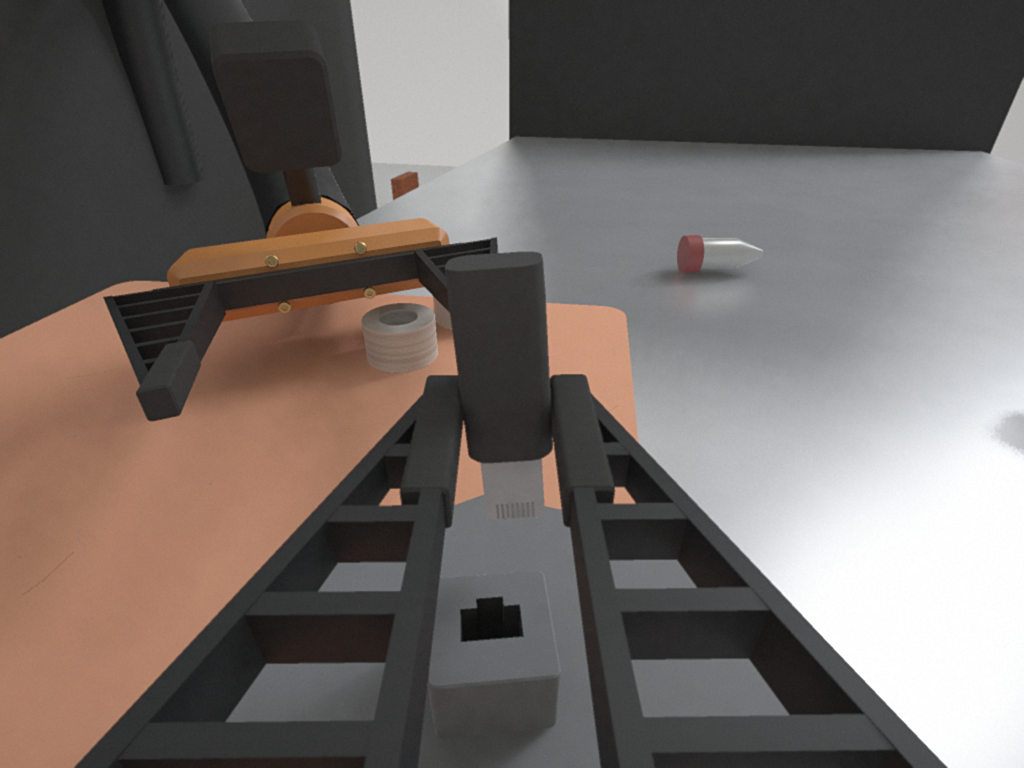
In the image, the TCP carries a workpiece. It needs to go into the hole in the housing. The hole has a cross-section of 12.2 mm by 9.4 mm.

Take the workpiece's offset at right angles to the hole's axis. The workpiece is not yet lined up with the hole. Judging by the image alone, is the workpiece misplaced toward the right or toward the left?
Toward the right

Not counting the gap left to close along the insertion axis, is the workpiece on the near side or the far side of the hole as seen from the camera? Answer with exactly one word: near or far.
far

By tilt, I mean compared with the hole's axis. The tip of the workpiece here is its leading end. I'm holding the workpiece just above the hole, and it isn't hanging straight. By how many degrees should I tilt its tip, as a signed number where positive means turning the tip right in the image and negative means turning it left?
-4°

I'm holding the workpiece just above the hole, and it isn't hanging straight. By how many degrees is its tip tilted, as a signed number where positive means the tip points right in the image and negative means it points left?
4°

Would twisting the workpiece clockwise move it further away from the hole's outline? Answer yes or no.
Yes

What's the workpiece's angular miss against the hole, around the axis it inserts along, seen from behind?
5 degrees clockwise

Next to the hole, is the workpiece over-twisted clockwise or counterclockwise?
clockwise

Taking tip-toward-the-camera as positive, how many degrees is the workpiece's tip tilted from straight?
6 degrees

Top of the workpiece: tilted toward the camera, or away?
Away
